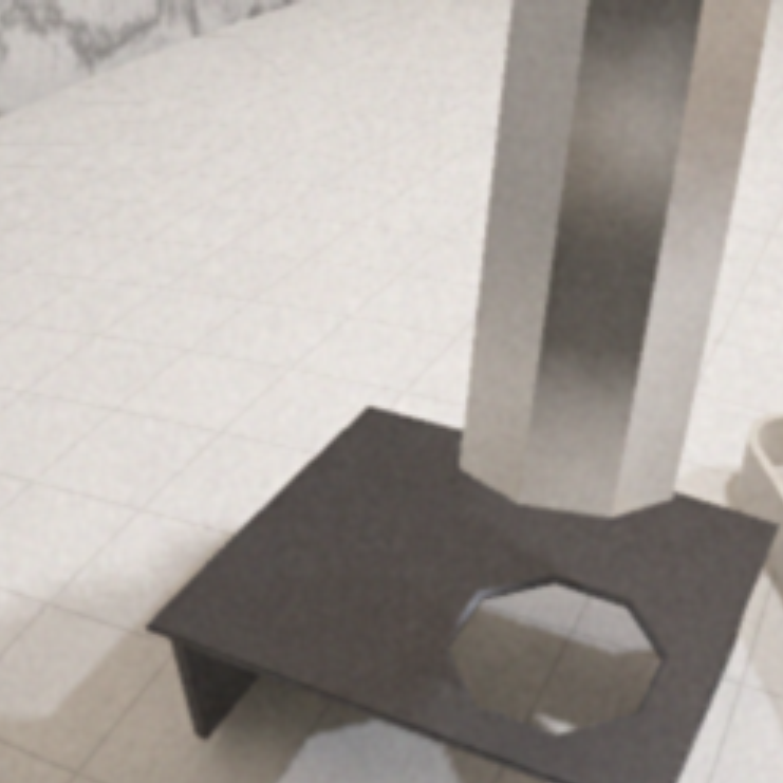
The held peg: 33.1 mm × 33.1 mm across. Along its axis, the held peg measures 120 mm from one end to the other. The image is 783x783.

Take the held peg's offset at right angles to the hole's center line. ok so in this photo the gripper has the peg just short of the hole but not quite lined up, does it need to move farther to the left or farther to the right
farther to the right
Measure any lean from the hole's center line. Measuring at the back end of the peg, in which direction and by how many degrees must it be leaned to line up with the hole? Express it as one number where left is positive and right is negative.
+3°
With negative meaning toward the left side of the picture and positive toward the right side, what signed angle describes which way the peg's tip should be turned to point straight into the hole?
+3°
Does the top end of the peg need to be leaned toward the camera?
Yes
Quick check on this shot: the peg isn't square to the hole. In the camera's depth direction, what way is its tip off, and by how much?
Toward the camera, 10°
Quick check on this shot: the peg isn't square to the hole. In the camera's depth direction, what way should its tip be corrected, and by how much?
Away from the camera, 10°
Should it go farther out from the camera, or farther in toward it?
Farther in toward the camera, 8 mm.
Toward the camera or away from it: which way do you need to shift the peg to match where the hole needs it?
Toward
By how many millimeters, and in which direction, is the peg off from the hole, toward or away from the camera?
8 mm away from the camera
